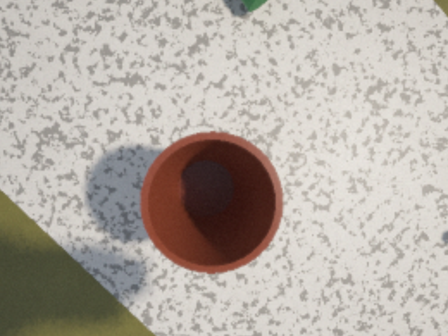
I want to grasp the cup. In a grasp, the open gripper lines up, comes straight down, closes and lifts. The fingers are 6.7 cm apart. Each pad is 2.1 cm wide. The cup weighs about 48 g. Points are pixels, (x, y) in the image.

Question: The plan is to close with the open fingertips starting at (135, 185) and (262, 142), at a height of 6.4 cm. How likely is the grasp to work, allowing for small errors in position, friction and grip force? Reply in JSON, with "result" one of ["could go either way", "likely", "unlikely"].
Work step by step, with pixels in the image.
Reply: Way in: clear.
The fingers overlap it by 2.0 cm from their tips.
Width at the pads: 6.1 cm
Once gripped, the pads press on it about 10° from head-on.
Weight: about 48 g
Center of mass: (208, 194), 2.0 cm horizontally from the middle of where it's gripped
The pads can hold that.
Answer: {"result": "likely"}
